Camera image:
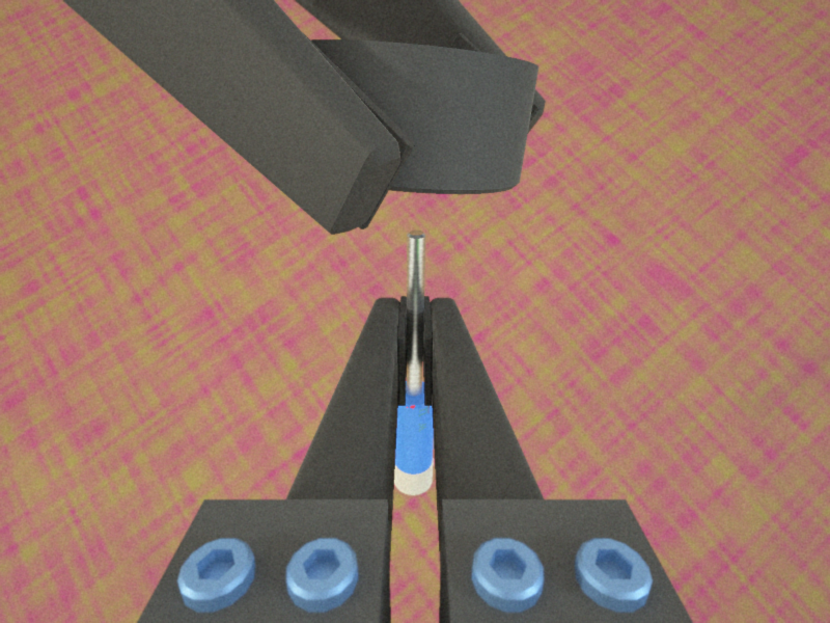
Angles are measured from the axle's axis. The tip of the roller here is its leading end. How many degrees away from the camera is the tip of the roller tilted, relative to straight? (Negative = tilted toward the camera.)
-7°

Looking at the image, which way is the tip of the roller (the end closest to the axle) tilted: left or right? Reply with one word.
left

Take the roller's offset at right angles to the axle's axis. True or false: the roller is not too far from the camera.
True

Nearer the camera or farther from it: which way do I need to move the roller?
Farther from it.

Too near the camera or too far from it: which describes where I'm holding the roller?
Too near the camera.

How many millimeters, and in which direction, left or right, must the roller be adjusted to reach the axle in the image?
2 mm, right

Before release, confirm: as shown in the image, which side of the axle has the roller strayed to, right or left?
Left
